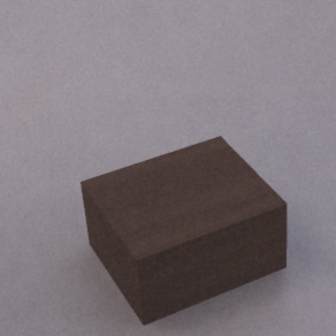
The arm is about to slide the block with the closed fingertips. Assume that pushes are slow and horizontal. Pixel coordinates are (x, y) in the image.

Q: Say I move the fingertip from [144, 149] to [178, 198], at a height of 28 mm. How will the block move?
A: It slides along with almost no turn.
